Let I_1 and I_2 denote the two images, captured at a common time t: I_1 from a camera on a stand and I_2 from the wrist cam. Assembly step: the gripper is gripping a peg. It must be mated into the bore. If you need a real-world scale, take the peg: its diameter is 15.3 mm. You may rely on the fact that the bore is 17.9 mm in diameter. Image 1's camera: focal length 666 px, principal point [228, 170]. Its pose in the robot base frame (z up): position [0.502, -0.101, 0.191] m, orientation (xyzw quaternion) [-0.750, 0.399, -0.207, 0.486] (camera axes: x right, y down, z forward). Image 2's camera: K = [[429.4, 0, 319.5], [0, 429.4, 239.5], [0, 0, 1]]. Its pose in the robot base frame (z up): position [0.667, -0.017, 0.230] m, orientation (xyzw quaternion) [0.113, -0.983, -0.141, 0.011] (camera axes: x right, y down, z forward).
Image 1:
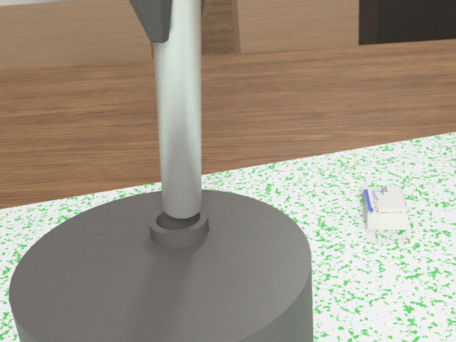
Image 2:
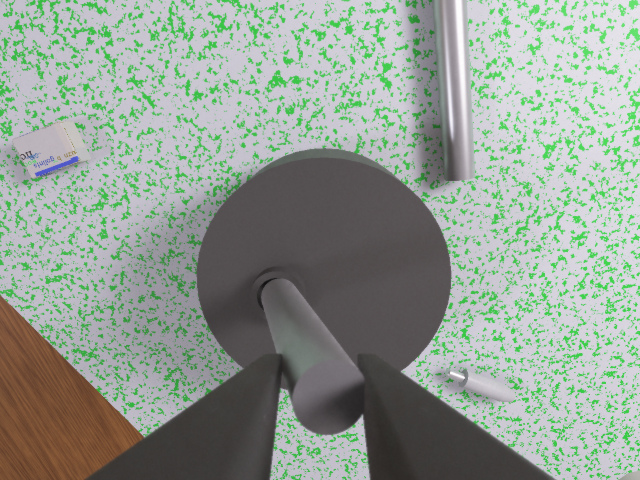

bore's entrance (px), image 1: [178, 218]
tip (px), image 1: [182, 204]
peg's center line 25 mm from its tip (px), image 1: [180, 156]
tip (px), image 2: [279, 296]
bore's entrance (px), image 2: [277, 297]
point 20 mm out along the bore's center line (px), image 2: [272, 318]
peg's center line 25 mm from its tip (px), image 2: [287, 311]
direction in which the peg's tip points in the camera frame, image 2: [-0.20, -0.08, 0.98]
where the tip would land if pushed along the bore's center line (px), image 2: [281, 289]
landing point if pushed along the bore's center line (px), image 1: [184, 221]
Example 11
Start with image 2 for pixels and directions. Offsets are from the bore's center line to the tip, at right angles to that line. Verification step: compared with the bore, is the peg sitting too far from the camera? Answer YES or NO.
NO
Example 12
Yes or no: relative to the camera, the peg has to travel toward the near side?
No
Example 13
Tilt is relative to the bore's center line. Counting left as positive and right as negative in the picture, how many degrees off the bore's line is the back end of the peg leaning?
-9°
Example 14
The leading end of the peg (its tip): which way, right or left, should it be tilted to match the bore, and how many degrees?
Right, 9°
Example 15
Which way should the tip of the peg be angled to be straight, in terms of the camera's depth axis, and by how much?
Toward the camera, 14°
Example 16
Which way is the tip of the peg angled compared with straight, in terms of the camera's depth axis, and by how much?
Away from the camera, 14°
